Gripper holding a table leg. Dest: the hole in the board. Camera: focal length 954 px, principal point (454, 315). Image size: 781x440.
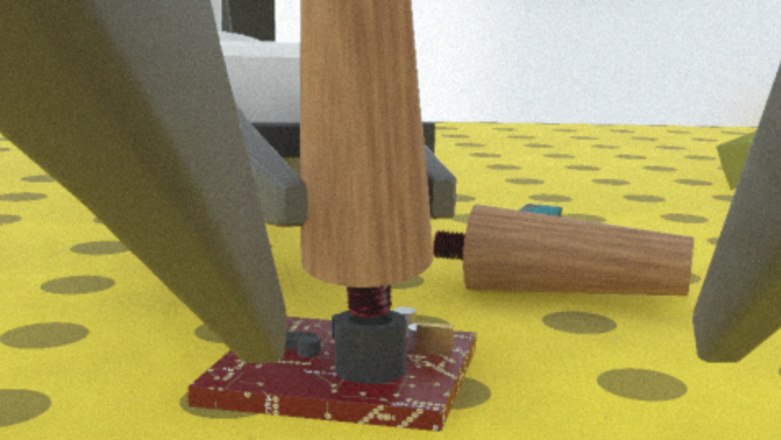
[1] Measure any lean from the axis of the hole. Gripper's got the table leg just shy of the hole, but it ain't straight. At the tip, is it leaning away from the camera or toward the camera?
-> Away

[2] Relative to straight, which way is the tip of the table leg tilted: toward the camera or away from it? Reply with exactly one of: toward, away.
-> away

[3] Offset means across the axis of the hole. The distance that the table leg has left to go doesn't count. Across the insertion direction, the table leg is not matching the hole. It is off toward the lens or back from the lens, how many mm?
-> Toward the lens, 12 mm.

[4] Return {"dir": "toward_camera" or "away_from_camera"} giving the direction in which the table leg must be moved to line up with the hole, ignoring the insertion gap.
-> {"dir": "away_from_camera"}

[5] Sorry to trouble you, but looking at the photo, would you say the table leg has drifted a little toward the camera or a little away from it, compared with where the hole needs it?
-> toward

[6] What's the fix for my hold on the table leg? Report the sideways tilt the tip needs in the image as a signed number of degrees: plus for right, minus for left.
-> -3°

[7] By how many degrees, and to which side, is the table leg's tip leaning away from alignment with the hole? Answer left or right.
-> 3 degrees, right
